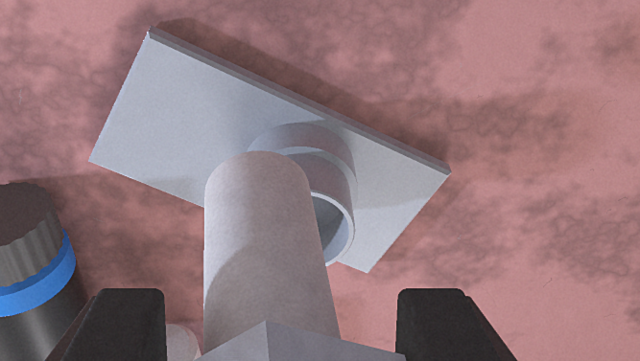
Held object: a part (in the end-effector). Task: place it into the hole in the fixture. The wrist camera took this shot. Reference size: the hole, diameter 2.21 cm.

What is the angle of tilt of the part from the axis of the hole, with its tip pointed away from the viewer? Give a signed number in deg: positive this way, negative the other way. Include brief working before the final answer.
If it were straight, the part would be seen about 38° from end-on
It's seen about 38° from end-on
Its tail end leans 38 - 38 = 0°
=> 0
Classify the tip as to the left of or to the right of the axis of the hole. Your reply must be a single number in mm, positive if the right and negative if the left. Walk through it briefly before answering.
Tip at [256, 187], hole at [300, 233]
Gap along the axis ≈ 9.4 mm
Pushed straight in, it lands at [258, 160]
Its miss has a component of 42.6 px to the left
Scale that way ≈ 4.56 px/mm
Offset = 42.6 / 4.56 = 9.3 mm
=> -9.3
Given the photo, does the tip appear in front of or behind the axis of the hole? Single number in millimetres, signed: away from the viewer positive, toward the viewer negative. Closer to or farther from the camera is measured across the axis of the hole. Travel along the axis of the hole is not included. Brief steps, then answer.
Tip at [256, 187], hole at [300, 233]
Gap along the axis ≈ 9.4 mm
Pushed straight in, it lands at [258, 160]
Its miss has a component of 72.6 px toward the viewer
Scale that way ≈ 3.59 px/mm
Offset = 72.6 / 3.59 = 20.2 mm
=> -20.2
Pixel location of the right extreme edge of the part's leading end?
[298, 185]
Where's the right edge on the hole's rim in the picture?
[349, 233]
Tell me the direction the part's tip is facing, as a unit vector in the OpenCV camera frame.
[-0.09, -0.53, 0.84]
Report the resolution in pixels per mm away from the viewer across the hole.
3.3
